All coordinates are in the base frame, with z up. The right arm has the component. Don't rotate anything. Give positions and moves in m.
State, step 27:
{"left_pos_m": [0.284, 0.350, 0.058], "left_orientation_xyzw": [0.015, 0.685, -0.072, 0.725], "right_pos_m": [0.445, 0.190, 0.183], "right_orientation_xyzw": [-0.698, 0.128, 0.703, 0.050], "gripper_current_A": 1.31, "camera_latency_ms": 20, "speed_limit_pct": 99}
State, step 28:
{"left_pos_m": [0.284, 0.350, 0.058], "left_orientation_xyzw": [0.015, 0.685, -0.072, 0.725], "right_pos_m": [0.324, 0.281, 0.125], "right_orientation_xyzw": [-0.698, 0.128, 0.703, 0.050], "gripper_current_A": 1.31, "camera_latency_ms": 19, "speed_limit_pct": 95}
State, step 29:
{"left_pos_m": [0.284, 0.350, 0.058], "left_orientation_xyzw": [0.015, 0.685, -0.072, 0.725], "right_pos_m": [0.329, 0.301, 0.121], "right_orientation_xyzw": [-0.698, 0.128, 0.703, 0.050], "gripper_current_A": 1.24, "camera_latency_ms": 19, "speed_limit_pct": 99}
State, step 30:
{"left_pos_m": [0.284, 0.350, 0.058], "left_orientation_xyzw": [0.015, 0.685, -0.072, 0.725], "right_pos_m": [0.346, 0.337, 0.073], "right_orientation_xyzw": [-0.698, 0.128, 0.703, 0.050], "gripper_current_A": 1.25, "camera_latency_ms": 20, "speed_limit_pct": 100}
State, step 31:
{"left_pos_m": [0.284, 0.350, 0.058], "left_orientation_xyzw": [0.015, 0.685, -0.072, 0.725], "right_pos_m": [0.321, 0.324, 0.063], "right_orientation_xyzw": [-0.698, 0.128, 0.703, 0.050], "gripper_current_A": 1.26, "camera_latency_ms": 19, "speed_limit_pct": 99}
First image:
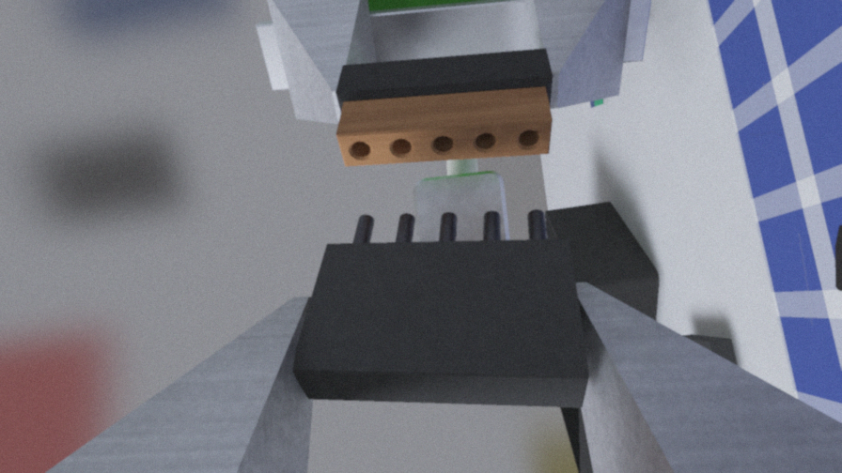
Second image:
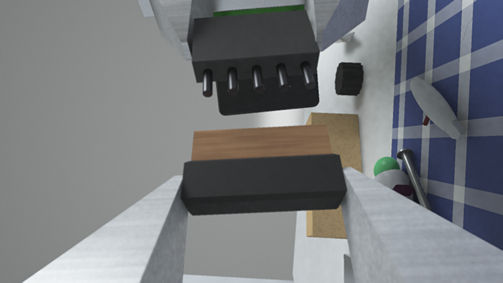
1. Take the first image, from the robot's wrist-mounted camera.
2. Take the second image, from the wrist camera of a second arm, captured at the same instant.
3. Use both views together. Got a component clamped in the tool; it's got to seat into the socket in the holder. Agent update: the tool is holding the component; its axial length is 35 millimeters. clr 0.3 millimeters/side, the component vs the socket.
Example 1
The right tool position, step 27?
[0.445, 0.190, 0.183]

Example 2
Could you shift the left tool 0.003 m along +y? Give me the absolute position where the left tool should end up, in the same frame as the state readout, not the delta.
[0.284, 0.353, 0.058]

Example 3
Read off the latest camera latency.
19 ms
